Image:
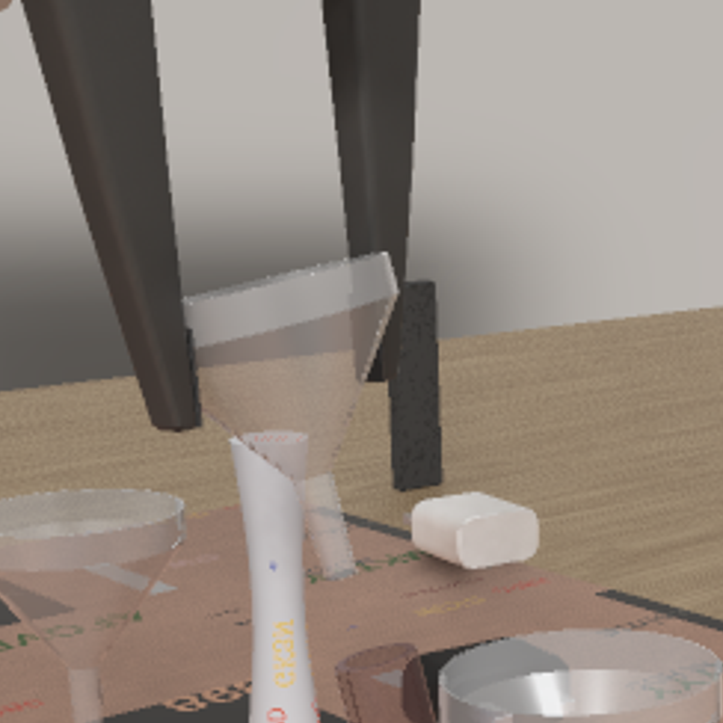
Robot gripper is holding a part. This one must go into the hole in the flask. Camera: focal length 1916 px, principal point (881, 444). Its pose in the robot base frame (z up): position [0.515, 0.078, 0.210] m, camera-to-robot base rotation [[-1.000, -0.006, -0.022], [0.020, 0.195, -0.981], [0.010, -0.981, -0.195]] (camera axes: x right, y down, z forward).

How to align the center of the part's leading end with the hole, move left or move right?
Right
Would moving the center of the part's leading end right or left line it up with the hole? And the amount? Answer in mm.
Right, 3.2 mm
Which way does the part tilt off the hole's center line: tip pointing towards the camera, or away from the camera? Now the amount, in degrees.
Towards, 1.5°
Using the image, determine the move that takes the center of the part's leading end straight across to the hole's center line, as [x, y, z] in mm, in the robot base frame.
[-3.2, -0.3, 0.6]
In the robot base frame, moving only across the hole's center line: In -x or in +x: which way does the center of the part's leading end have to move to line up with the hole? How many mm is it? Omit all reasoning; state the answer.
-x, 3.2 mm
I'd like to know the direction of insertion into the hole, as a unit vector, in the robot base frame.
[-0.19, 0.00, -0.98]
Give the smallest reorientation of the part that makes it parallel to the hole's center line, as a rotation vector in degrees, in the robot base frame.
[-1, -2, 0]
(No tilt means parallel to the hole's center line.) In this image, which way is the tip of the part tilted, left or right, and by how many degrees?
Right, 2.1 degrees
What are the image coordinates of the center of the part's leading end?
(341, 575)
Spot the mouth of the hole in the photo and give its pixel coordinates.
(375, 656)
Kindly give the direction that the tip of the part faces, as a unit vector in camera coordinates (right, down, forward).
[0.23, 0.96, 0.18]
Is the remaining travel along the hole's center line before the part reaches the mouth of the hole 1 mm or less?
No
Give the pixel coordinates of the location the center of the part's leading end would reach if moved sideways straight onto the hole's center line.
(354, 573)
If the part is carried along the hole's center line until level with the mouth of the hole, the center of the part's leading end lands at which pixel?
(362, 659)
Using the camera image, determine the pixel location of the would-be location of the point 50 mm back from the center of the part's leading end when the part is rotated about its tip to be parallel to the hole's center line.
(292, 379)
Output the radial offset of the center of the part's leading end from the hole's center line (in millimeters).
3.3 mm
